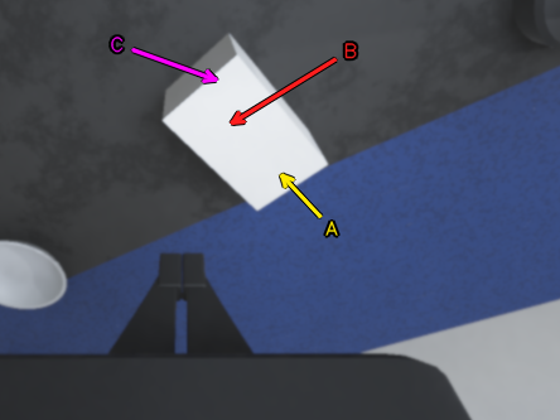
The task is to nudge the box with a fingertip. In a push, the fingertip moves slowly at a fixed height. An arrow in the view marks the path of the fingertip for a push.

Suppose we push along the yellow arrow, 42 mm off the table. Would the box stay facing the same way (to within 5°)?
Yes.
